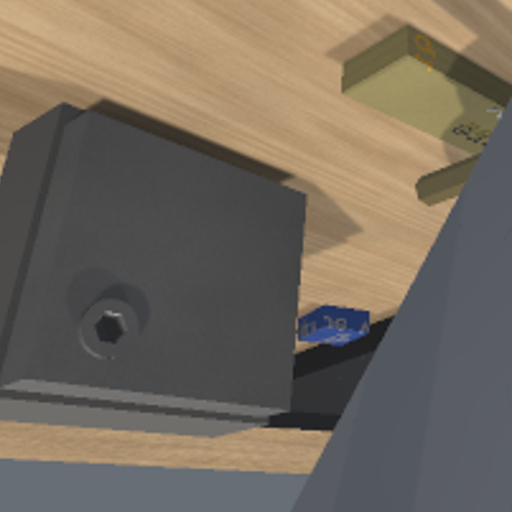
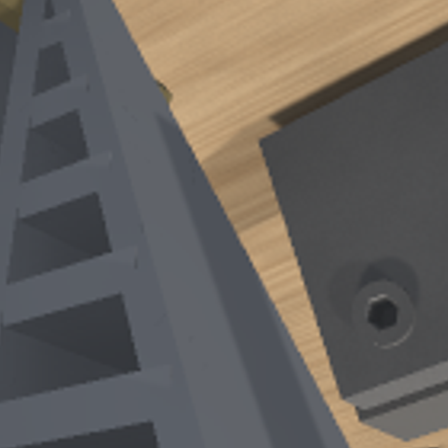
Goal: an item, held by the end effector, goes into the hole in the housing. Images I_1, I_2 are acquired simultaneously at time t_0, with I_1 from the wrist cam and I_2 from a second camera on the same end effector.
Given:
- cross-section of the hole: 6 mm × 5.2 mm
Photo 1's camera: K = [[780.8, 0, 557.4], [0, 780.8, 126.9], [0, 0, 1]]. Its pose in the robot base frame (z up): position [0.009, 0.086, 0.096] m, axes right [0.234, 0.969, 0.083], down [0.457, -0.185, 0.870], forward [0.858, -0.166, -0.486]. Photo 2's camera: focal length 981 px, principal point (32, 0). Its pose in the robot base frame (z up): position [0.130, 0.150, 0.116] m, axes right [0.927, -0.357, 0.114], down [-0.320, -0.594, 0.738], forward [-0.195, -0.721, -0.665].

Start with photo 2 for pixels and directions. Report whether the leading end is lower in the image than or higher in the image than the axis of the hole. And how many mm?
7 mm higher
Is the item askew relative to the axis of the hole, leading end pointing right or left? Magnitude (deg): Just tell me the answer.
0°
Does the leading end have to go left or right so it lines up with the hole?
left
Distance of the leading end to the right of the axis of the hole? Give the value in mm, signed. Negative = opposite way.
+4
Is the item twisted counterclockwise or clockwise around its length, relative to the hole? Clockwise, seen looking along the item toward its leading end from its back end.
clockwise
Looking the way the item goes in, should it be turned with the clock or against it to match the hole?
Against it
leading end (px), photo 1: (423, 192)
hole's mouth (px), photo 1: (110, 327)
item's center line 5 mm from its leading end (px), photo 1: (448, 182)
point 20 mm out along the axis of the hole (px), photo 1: (174, 304)
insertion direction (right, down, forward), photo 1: [-0.83, 0.33, 0.44]
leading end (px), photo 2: (158, 102)
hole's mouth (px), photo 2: (381, 312)
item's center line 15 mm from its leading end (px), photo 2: (88, 55)
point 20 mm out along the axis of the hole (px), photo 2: (329, 281)
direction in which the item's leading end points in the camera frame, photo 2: [0.65, 0.45, 0.61]
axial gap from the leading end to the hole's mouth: 75 mm
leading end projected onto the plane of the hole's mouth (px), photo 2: (396, 265)
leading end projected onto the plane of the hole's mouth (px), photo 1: (143, 299)
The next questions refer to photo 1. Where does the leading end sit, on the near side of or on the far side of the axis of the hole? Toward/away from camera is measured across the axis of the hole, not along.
far side
